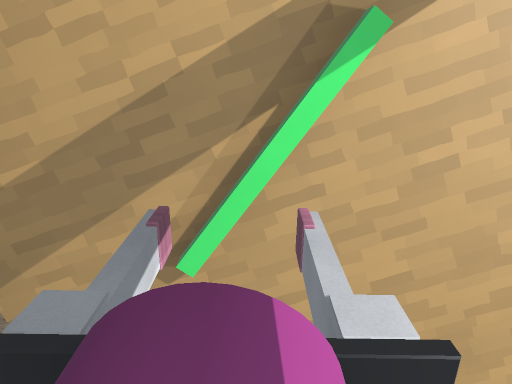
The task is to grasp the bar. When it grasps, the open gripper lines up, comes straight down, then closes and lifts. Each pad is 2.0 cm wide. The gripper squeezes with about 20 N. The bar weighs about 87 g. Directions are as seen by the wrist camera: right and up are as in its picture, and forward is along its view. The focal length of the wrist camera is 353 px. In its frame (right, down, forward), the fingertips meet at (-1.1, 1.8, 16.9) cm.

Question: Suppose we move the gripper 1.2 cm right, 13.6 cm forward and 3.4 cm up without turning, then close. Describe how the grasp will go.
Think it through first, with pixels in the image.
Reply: Open fingertips: (223, 172) and (292, 173)
Their height above the table: 0.8 cm
Way in: clear.
The fingers overlap it by 1.2 cm from their tips.
Width at the pads: 3.7 cm
Once gripped, the pads press on it head-on.
Weight: about 87 g
Center of mass: (271, 155), 1.9 cm horizontally from the middle of where it's gripped
The pads can hold that.
Answer: It's held firmly, and lifts cleanly.

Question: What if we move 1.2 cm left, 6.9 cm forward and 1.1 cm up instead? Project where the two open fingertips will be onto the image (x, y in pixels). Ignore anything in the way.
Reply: (178, 200) and (267, 202)

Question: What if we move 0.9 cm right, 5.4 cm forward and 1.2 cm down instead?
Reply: (206, 237) and (301, 239)

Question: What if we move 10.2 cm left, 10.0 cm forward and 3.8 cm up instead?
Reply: (68, 165) and (147, 166)

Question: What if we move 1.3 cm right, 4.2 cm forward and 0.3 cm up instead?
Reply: (209, 215) and (310, 216)
